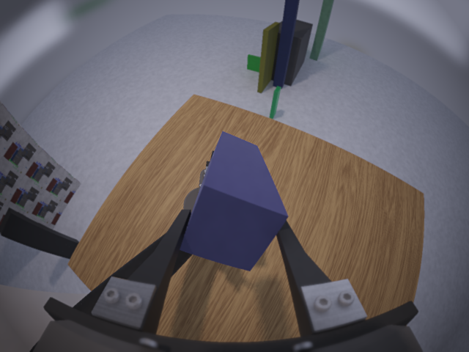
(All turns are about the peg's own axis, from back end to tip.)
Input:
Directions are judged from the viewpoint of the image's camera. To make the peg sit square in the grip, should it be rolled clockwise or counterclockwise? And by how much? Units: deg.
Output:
23° counterclockwise

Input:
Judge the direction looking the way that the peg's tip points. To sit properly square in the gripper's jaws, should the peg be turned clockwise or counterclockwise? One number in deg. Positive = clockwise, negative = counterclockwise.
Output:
-23
